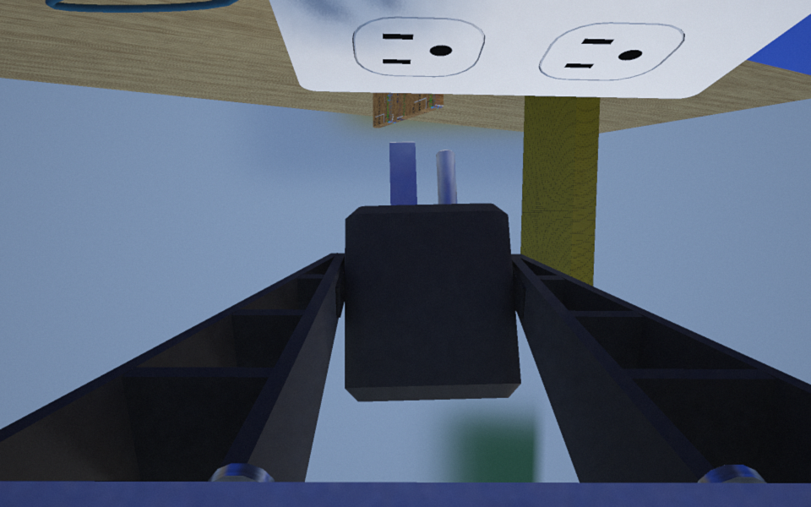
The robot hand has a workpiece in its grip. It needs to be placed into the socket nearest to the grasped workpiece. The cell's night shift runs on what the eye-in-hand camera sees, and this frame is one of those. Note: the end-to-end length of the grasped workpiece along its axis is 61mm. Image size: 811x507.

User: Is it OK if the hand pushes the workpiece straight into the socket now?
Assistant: Not yet. Tilt the workpiece's back end 8 deg away from the camera, pivoting on its leading end. Shift the workpiece 1.2 mm left and 4.6 mm toward the camera. Then push it straight in.
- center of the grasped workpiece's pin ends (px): [422, 153]
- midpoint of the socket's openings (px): [417, 50]
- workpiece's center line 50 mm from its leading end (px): [429, 351]
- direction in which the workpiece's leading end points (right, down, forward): [-0.03, -0.97, 0.25]
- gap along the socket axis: 25.3 mm
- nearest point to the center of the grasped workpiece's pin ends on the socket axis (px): [417, 147]
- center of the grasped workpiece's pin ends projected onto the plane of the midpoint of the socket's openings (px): [422, 58]
